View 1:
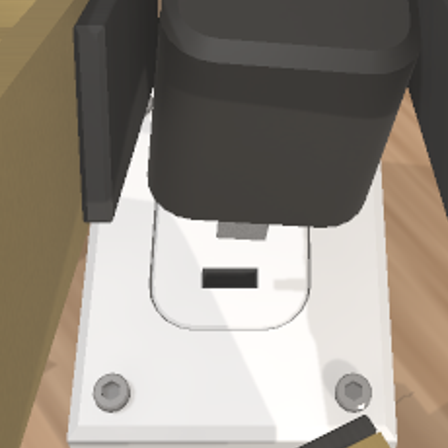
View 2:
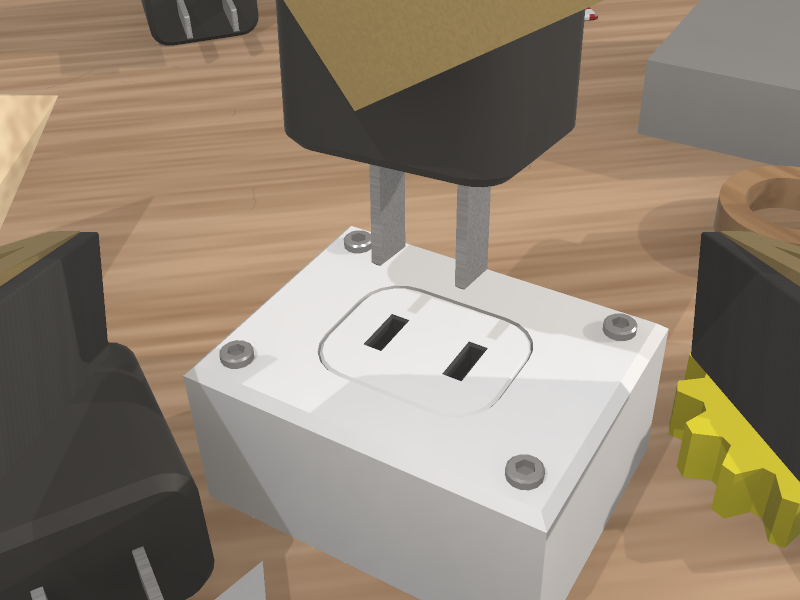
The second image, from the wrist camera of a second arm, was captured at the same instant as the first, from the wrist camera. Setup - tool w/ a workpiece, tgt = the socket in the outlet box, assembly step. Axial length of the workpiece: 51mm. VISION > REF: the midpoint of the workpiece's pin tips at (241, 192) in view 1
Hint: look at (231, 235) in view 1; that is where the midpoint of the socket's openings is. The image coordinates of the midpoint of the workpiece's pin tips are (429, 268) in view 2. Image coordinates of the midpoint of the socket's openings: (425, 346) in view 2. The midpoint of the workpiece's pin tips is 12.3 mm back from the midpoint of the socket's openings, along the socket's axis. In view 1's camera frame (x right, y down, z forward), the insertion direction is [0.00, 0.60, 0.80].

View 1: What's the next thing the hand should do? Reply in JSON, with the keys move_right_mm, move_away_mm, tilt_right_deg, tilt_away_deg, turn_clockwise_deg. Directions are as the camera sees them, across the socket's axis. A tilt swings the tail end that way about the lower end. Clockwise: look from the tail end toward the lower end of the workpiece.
{"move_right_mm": -1.8, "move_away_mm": -0.1, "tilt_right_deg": -8, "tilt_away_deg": -2, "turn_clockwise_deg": 0}
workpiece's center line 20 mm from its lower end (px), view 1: (258, 107)
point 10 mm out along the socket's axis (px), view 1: (228, 202)
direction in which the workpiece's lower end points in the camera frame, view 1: [-0.13, 0.64, 0.76]
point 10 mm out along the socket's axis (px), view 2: (424, 289)
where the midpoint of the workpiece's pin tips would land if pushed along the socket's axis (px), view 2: (430, 338)
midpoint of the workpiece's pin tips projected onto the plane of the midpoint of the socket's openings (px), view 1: (243, 233)
